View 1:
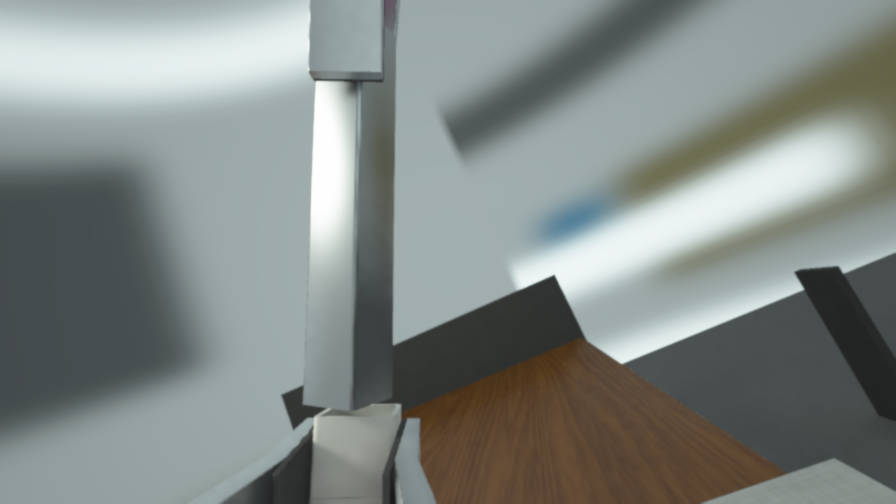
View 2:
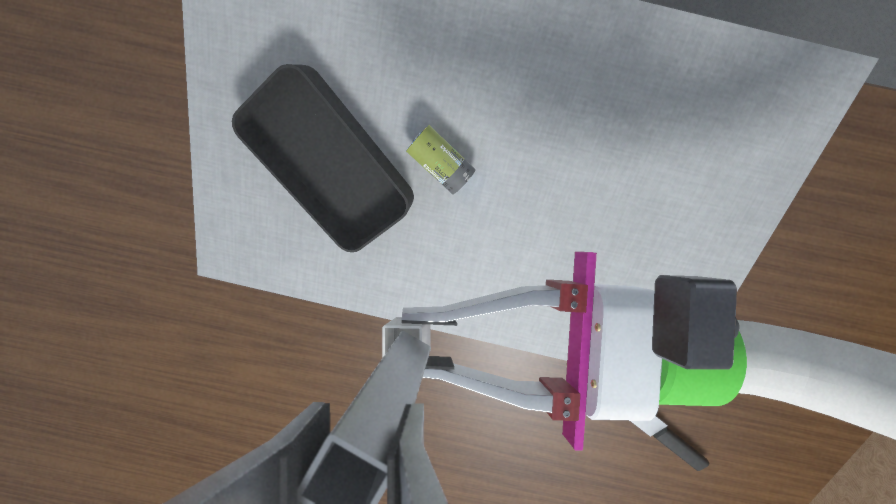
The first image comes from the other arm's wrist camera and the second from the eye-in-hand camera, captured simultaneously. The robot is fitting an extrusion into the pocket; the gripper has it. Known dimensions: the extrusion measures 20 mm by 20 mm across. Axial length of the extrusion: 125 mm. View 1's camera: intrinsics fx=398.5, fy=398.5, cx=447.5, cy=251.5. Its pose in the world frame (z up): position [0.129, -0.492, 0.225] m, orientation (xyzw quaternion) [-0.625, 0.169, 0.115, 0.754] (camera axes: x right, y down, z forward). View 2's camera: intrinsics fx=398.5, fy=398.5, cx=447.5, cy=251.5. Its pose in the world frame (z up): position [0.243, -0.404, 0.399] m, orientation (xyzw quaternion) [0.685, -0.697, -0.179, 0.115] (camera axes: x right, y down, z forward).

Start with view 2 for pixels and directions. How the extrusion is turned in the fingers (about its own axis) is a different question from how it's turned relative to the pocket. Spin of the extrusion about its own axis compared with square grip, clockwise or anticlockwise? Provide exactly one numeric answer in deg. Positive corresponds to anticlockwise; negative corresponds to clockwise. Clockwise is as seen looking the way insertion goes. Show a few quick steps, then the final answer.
Across its tip, its midline runs from (393, 344) to (423, 362)
Square in the fingers, that would run from (391, 353) to (425, 353)
So it's rolled about 30° clockwise
=> -30

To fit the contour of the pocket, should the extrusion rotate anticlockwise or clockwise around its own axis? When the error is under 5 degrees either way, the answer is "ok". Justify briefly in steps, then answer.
Across its tip, its midline runs from (393, 344) to (423, 362)
Matched to the pocket, that would run from (391, 353) to (425, 353)
So it's rolled about 30° clockwise
=> Anticlockwise

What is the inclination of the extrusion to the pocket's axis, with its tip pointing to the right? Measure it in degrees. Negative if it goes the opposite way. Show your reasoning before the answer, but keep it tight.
Tip at (408, 353)
50 mm back along its center line: (393, 383)
If it were straight, that would be at (383, 383)
The difference has a component of 10.2 px to the right
At about 2.16 px/mm, that's 10.2 / 2.16 = 4.7 mm
Its tail end leans asin(4.7 / 50) = 5° that way, so its tip points to the left
=> -5

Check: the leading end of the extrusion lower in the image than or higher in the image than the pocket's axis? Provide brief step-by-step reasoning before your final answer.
Tip at (408, 353), pocket at (402, 345)
Gap along the axis ≈ 3.6 mm
Pushed straight in, it lands at (409, 351)
Its miss has a component of 5.5 px toward the bottom of the picture
Scale that way ≈ 1.7 px/mm
Offset = 5.5 / 1.7 = 3.2 mm
=> Lower
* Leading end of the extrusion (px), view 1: (348, 400)
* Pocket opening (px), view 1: (361, 410)
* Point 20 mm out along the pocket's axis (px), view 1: (363, 345)
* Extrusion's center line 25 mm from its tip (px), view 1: (350, 318)
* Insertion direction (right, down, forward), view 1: [0.01, 0.97, -0.23]
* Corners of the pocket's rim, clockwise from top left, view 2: (384, 327), (419, 328), (419, 364), (385, 363)
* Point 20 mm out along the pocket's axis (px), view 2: (393, 355)
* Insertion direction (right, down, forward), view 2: [0.13, -0.02, 0.99]
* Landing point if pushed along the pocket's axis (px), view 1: (348, 412)

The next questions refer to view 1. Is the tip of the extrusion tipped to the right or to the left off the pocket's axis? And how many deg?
1 degree right

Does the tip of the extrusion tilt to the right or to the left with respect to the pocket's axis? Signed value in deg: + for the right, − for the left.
1

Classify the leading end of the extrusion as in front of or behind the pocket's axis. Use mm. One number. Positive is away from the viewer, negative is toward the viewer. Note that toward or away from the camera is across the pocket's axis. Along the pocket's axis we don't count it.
-3.8
